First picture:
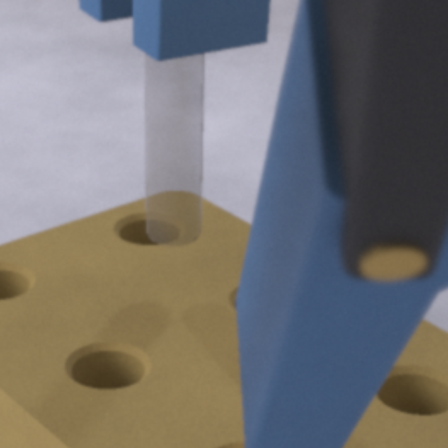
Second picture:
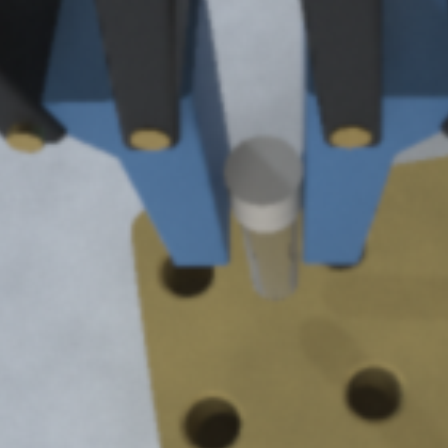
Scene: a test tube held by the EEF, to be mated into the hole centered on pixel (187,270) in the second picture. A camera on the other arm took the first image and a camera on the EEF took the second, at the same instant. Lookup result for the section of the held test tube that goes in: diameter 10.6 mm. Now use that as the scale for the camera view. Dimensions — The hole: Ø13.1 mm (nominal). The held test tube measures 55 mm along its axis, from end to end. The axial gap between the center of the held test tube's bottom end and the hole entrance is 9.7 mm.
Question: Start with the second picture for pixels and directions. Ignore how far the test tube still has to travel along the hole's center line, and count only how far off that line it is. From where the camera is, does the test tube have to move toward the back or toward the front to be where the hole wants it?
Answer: back
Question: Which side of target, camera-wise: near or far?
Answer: Near.
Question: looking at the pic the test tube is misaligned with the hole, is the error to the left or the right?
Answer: to the right
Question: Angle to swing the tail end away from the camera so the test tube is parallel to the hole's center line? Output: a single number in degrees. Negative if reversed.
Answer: 0
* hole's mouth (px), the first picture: (149, 228)
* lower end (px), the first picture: (173, 234)
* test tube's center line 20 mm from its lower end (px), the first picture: (174, 137)
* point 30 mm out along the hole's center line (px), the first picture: (150, 93)
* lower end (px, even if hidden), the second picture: (275, 279)
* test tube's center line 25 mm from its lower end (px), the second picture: (270, 238)
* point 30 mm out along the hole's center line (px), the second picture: (168, 221)
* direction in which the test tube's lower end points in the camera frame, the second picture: [-0.01, 0.41, 0.91]
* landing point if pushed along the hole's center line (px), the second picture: (276, 292)
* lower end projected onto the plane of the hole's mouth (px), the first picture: (173, 279)
